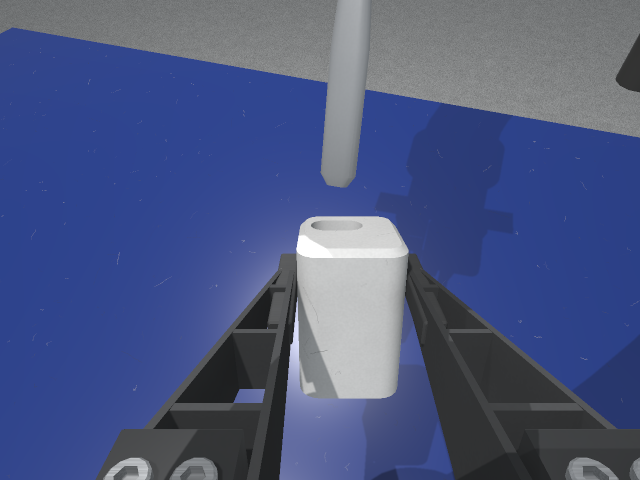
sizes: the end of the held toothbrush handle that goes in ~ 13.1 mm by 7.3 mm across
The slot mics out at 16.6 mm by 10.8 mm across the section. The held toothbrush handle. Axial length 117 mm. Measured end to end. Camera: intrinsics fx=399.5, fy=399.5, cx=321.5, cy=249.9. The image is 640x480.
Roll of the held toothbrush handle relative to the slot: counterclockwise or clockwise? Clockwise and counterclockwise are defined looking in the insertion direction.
clockwise
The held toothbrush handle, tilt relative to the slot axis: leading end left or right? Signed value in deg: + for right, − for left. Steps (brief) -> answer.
Leading end at (336, 185)
50 mm back along its center line: (351, 33)
If it were straight, that would be at (339, 33)
The difference has a component of 12.5 px right
At about 3.08 px/mm, that's 12.5 / 3.08 = 4.1 mm
Its rear end leans asin(4.1 / 50) = 5° that way, so its leading end points left
So: -5
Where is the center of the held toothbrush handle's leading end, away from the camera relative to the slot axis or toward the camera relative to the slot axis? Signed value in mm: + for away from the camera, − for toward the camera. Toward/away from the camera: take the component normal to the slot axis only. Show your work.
Leading end at (336, 185), slot at (336, 225)
Gap along the axis ≈ 7.7 mm
Pushed straight in, it lands at (336, 205)
Its miss has a component of 19.4 px away from the camera
Scale that way ≈ 0.8 px/mm
Offset = 19.4 / 0.8 = 24.2 mm
So: 24.2
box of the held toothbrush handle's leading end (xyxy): [326, 183, 347, 187]
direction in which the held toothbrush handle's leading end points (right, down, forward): [-0.08, 0.92, 0.37]
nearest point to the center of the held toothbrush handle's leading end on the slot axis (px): (337, 201)
